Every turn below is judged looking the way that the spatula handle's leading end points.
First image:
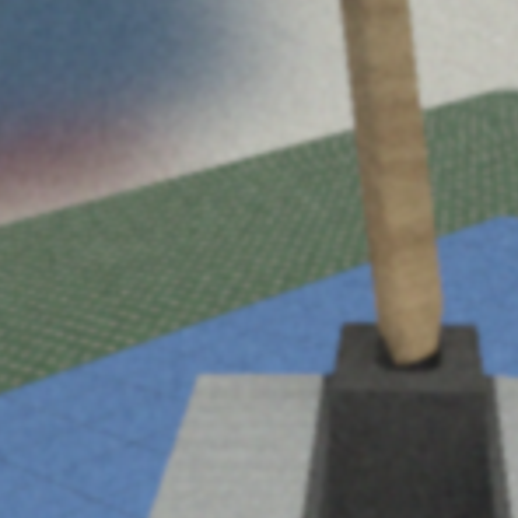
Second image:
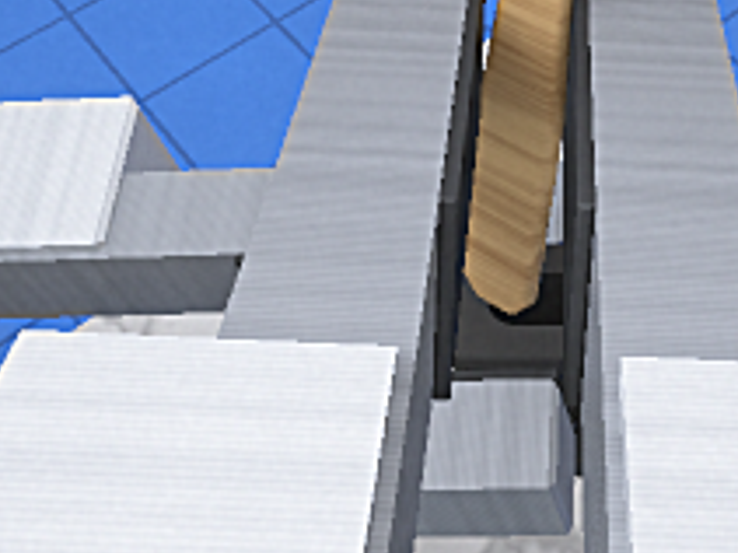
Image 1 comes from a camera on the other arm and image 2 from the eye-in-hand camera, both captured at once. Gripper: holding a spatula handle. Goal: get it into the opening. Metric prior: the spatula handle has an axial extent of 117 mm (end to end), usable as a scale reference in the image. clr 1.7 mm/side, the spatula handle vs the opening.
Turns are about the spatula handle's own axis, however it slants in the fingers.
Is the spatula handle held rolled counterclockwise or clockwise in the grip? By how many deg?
28 deg clockwise
